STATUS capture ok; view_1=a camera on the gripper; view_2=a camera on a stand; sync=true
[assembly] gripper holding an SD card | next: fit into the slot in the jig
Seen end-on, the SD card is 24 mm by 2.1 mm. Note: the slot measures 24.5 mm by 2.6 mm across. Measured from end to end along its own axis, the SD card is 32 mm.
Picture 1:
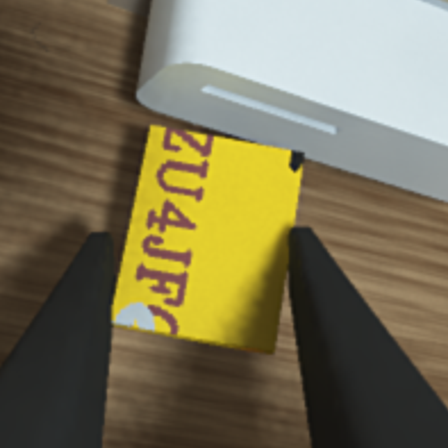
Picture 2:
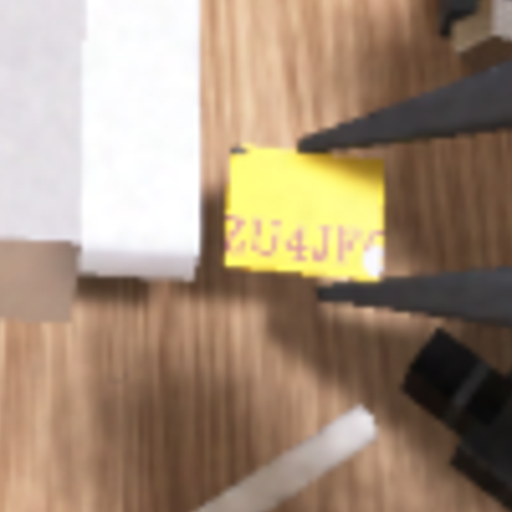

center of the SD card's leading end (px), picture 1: (227, 140)
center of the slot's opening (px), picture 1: (273, 110)
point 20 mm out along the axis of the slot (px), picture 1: (259, 229)
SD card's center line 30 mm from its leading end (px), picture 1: (194, 325)
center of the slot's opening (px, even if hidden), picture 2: (195, 170)
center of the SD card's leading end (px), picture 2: (228, 205)
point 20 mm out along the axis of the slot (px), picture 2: (290, 176)
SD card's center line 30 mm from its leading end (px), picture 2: (372, 219)
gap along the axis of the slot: 6.8 mm
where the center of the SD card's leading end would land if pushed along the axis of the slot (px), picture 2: (195, 203)
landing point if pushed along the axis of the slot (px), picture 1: (232, 100)
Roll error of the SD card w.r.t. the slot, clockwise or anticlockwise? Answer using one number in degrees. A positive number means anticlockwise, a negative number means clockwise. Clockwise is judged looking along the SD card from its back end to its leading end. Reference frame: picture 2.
23
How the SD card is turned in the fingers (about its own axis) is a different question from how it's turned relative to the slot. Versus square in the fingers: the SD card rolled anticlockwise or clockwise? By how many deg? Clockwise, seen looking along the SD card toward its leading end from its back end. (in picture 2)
clockwise, 4 deg
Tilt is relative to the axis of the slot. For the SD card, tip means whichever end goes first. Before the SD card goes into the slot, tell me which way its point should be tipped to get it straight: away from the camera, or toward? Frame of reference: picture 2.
Toward
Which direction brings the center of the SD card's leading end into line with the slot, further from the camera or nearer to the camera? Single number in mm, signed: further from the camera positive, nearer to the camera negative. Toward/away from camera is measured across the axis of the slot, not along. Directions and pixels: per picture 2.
1.9
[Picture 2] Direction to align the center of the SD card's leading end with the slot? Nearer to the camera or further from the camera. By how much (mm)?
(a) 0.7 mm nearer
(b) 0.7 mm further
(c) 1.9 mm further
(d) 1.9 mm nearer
c
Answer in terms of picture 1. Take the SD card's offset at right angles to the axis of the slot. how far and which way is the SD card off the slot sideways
6.6 mm left
